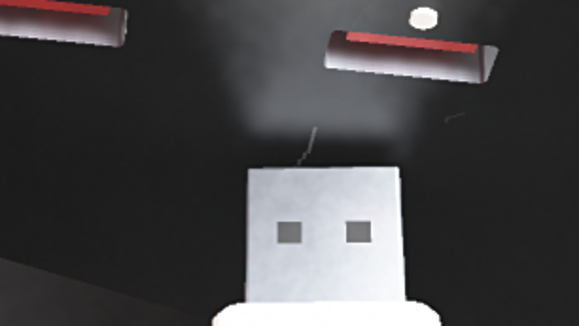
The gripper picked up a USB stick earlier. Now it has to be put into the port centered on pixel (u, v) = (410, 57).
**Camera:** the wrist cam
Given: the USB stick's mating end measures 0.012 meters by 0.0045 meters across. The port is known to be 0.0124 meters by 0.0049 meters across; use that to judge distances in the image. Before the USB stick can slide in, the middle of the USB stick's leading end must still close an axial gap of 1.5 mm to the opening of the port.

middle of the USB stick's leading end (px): x=323, y=179
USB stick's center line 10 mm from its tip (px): x=325, y=297
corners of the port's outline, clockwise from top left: x=332, y=29, x=499, y=46, x=485, y=83, x=322, y=67
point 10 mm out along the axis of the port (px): x=412, y=176
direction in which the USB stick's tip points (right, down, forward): [0.00, -0.76, 0.65]
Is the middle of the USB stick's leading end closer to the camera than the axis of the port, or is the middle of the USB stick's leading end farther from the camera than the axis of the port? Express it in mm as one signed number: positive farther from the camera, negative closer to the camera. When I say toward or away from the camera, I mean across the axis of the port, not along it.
15.0
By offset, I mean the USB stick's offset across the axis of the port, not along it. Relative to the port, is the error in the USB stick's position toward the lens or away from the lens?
Away from the lens
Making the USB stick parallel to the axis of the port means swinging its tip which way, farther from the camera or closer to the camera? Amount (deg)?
2° farther
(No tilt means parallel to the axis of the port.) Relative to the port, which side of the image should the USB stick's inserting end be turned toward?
Right
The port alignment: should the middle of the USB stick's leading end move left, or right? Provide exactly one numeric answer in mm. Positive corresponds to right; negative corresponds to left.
6.7
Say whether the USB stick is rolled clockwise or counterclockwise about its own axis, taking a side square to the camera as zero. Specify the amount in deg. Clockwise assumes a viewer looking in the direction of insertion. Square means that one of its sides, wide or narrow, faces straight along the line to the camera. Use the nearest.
0°
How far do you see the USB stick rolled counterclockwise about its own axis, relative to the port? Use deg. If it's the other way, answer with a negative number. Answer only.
9
